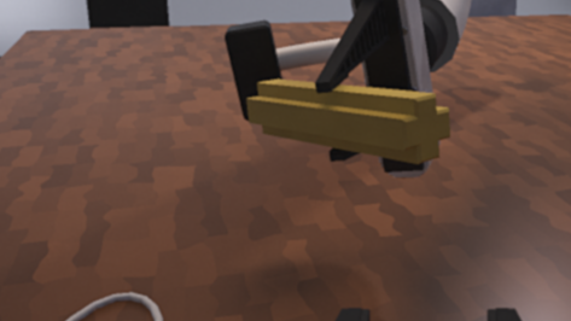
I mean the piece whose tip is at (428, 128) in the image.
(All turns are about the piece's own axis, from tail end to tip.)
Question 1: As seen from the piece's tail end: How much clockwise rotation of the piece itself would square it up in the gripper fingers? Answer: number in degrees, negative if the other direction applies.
8

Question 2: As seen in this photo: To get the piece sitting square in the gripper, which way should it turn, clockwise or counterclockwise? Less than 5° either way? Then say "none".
counterclockwise

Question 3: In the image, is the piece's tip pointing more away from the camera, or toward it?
toward
